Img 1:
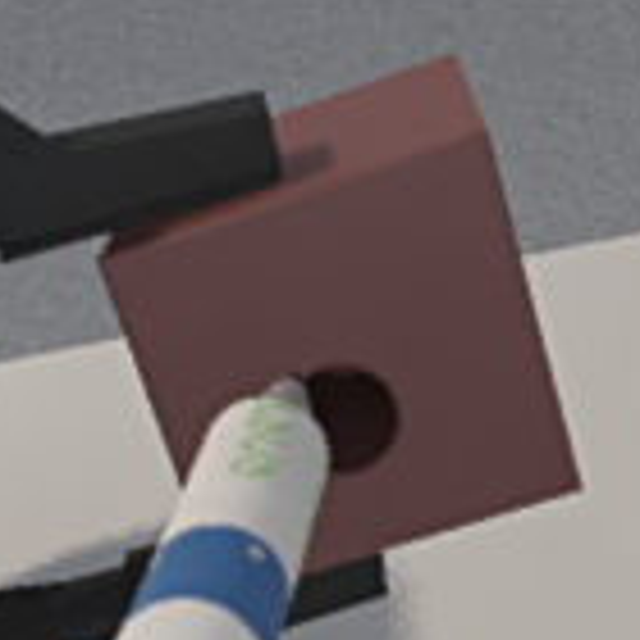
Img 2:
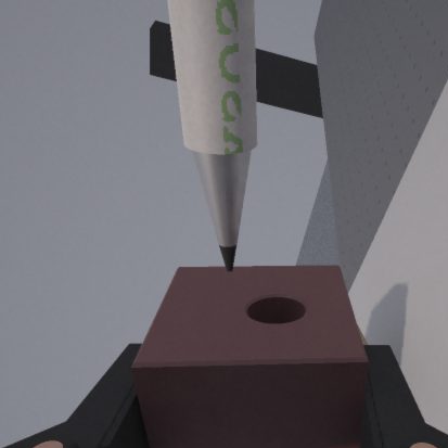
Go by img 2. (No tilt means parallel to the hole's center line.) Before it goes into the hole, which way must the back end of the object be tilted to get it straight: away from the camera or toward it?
The back end must be tilted 7° away from the camera.

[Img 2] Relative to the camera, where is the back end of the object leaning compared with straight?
Toward the camera

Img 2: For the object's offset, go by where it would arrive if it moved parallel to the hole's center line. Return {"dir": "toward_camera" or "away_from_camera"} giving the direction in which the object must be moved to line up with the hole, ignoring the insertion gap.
{"dir": "away_from_camera"}

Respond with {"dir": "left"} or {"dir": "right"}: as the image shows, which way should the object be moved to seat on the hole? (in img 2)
{"dir": "right"}
